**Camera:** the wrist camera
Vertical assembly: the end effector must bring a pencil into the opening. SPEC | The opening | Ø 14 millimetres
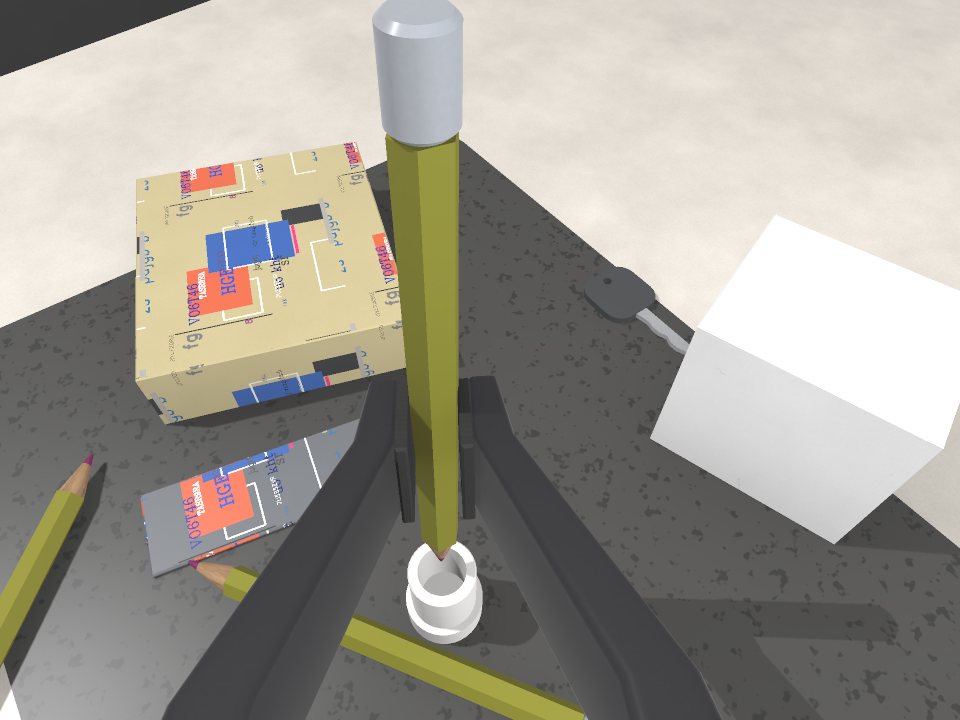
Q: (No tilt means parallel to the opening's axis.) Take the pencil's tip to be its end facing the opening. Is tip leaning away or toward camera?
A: toward
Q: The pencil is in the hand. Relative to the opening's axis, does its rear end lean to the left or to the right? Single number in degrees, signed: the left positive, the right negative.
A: -1.2
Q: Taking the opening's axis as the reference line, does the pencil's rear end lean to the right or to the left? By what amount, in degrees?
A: 1.2 deg right
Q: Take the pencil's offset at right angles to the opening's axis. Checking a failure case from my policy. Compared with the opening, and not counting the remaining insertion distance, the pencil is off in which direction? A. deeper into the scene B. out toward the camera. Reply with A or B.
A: A
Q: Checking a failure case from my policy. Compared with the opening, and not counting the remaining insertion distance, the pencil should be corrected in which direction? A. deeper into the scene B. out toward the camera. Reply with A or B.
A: B
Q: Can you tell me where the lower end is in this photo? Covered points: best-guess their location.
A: (441, 559)
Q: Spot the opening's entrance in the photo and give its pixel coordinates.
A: (441, 571)
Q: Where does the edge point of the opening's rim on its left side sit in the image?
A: (417, 574)
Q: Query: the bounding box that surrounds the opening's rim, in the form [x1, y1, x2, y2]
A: [417, 547, 466, 595]
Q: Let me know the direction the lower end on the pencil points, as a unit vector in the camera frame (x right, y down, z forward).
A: [-0.02, 0.65, 0.76]
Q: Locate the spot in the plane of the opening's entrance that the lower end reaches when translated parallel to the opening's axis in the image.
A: (442, 567)
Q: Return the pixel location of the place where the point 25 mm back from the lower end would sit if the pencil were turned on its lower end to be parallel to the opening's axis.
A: (437, 523)
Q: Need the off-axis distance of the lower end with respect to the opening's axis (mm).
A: 1.2
